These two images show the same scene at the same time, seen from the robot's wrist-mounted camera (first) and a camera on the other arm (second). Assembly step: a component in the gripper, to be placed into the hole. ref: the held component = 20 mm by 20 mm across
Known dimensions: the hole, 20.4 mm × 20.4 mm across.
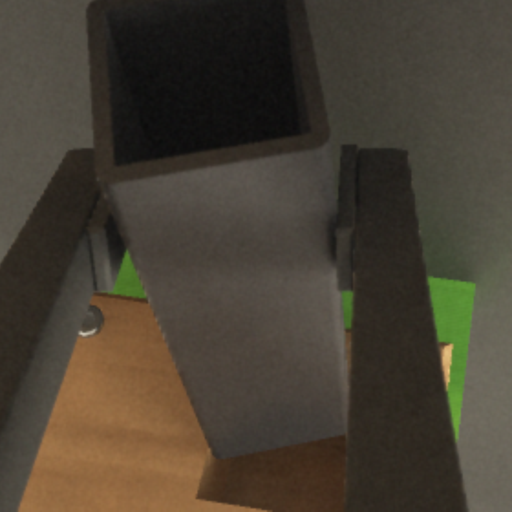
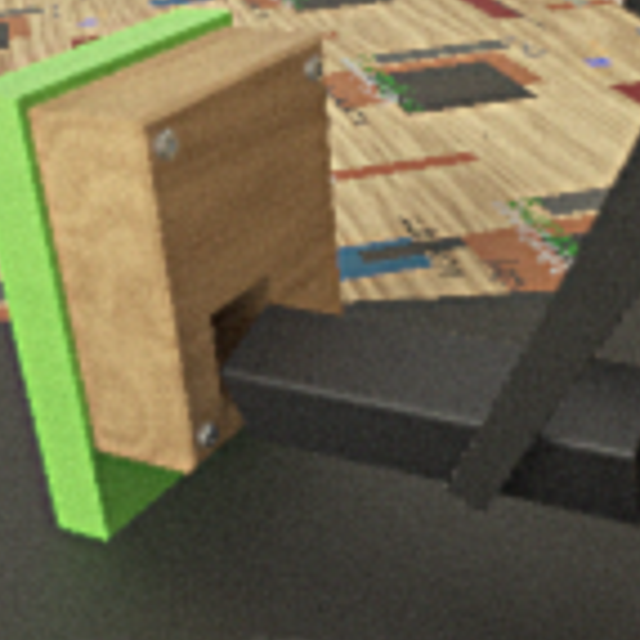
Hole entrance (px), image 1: (284,435)
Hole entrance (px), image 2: (246,342)
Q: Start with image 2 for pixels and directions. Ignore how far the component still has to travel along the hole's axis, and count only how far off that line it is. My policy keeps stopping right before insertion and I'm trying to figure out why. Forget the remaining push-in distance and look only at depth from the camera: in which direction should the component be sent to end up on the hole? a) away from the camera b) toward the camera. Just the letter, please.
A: b
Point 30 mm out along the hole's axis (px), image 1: (265,356)
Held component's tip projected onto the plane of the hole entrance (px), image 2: (259,370)
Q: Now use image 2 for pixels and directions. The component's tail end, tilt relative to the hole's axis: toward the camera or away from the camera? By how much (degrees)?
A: Toward, 1 deg
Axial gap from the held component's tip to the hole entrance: 0.3 mm
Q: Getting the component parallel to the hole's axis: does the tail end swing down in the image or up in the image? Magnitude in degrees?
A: 0 deg
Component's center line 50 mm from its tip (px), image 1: (237,221)
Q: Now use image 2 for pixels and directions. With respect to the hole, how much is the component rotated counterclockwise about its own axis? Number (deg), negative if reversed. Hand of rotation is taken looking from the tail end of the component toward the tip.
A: 20
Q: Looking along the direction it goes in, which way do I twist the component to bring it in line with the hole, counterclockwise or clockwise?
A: Twist it 20° clockwise.
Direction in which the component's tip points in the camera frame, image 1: [0.00, 0.60, 0.80]
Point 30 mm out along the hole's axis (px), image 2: (383,369)
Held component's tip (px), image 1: (273,377)
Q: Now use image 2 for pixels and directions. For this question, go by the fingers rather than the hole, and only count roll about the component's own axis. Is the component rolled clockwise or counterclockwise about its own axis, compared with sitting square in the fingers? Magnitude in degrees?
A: Counterclockwise, 11 deg
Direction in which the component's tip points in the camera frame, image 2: [-0.87, -0.21, 0.45]
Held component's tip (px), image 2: (260,371)
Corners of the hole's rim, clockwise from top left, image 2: (209,315), (268,273), (278,367), (223,412)
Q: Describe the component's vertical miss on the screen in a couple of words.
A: Too far down
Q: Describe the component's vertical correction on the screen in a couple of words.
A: Move it up
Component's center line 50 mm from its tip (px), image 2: (492,417)
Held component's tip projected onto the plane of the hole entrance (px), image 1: (273,378)
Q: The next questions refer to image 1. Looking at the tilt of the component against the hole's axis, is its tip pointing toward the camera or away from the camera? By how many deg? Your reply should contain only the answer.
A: Away, 1 deg
